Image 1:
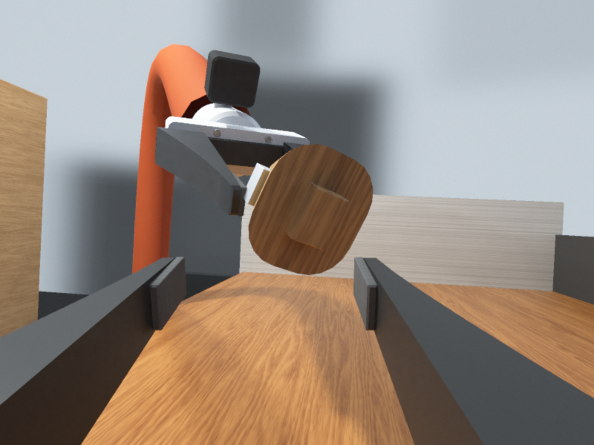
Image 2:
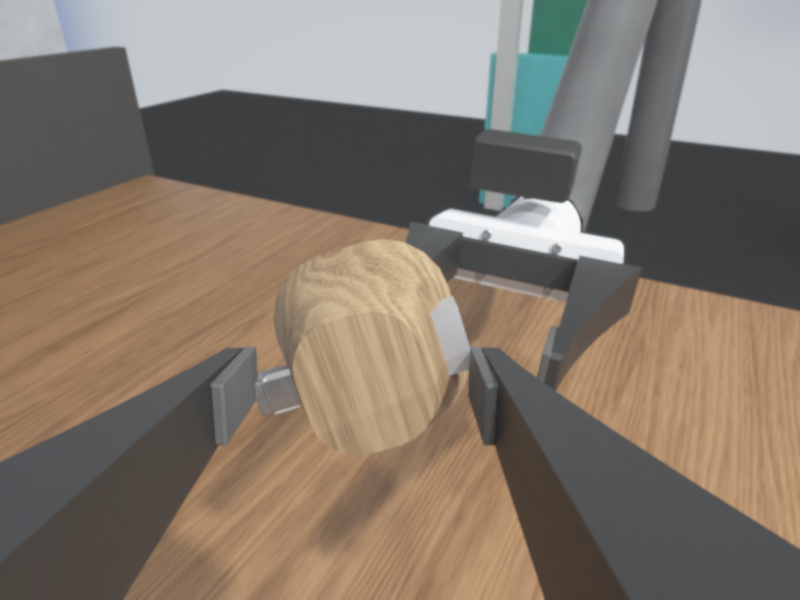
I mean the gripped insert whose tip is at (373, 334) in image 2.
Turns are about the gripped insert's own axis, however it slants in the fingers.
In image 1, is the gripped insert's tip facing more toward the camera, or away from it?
Toward

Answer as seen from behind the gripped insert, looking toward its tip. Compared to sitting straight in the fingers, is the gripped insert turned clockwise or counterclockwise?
Counterclockwise

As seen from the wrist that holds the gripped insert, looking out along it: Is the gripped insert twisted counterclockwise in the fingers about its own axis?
Yes

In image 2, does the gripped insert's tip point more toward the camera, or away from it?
Away
